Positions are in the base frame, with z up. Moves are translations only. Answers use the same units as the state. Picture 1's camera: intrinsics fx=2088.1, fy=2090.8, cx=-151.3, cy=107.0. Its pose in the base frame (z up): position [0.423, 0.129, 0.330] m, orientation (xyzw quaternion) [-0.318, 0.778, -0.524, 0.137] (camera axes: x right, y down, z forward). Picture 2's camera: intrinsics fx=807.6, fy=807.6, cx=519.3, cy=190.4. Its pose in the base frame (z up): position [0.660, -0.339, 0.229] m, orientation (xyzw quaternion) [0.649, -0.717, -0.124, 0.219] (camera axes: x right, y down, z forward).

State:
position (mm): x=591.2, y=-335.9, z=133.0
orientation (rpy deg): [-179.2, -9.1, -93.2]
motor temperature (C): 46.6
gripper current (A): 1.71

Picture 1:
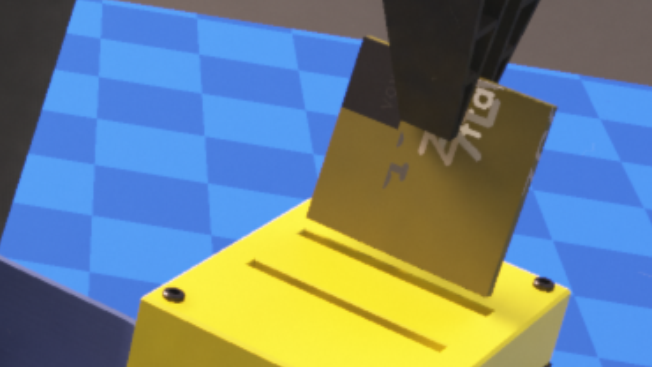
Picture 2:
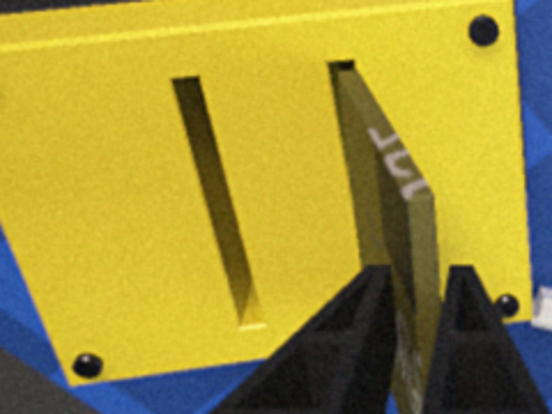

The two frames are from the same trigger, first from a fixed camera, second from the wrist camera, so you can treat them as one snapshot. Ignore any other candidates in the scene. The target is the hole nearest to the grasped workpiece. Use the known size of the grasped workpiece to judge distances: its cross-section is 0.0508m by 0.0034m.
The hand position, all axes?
x=591.2, y=-335.9, z=133.0

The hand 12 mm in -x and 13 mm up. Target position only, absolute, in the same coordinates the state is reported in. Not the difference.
x=579.2, y=-335.9, z=146.0
